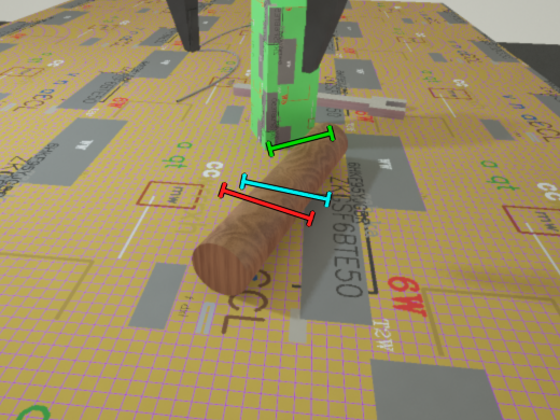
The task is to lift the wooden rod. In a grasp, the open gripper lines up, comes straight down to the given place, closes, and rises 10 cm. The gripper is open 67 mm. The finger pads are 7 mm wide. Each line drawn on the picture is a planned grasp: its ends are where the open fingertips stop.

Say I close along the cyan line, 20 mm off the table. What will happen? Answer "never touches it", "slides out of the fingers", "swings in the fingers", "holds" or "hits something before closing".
holds
